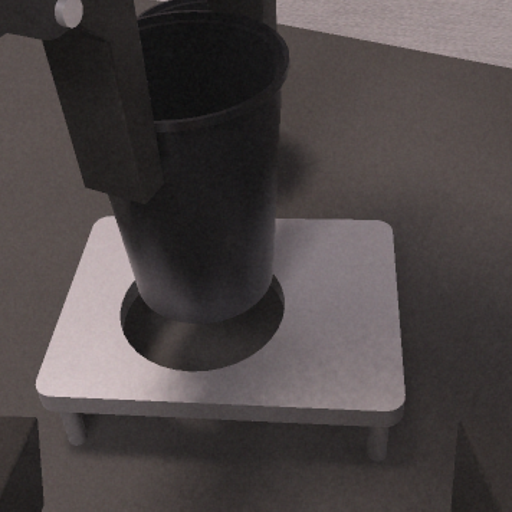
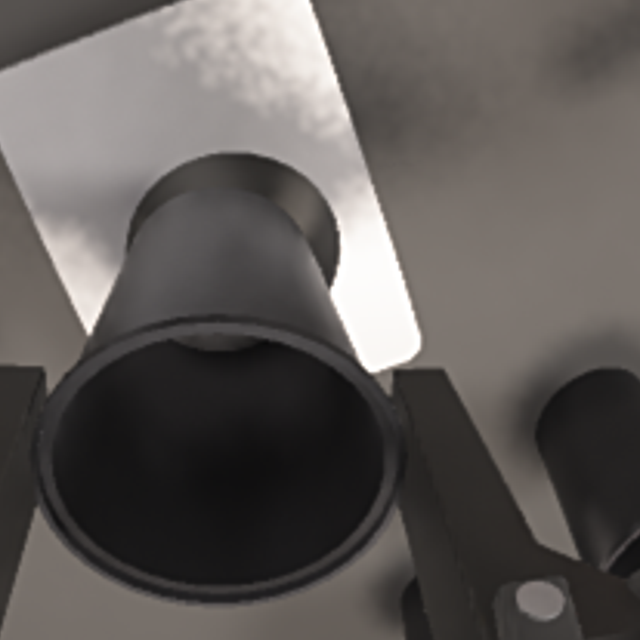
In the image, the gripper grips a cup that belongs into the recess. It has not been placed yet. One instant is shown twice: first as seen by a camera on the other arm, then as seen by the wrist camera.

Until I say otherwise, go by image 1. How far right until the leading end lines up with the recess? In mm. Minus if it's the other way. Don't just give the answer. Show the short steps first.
Leading end at [204, 272], recess at [202, 305]
Gap along the axis ≈ 10.1 mm
Pushed straight in, it lands at [208, 298]
Its miss has a component of 7.0 px right
Scale that way ≈ 3.71 px/mm
Offset = 7.0 / 3.71 = 1.9 mm
Answer: -1.9
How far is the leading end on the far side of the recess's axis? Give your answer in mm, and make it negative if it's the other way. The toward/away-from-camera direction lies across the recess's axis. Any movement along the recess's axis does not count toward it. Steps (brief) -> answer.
Image 1: leading end at [204, 272], recess at [202, 305]
Image 2: leading end at [220, 273], recess at [233, 254]
Let g be the gap along the axis, d the offset away from image 1's camera, and s the offset to the right in image 1
s ≈ 1.9 mm
In image 1 it looks 8.4 mm out along the axis: 0.69 g + 0.73 d = 8.4
In image 2 it looks -2.7 mm across the axis (right is positive): -0.85 d - 0.53 s = -2.7
Solving: g = 10.1 mm, d = 2.0 mm
Answer: 2.0
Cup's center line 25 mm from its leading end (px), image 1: [195, 198]
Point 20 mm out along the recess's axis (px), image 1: [194, 250]
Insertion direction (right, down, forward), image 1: [0.07, 0.78, 0.62]
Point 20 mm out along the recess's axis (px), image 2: [234, 299]
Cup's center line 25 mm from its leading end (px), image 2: [219, 337]
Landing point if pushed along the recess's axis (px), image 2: [220, 252]
